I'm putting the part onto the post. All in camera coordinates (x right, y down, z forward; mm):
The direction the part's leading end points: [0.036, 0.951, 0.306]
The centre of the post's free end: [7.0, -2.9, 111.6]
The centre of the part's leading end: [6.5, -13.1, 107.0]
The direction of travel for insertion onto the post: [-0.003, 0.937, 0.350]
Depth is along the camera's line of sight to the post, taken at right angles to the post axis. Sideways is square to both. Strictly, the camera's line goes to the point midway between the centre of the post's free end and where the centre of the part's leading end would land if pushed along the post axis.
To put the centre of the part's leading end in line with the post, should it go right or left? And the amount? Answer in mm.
right, 0.5 mm
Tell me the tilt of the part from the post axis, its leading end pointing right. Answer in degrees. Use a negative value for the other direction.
2
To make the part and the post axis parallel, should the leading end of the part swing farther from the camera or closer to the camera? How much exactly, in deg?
farther, 3°
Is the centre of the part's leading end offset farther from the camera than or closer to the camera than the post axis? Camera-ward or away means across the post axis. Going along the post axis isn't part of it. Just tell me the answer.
closer
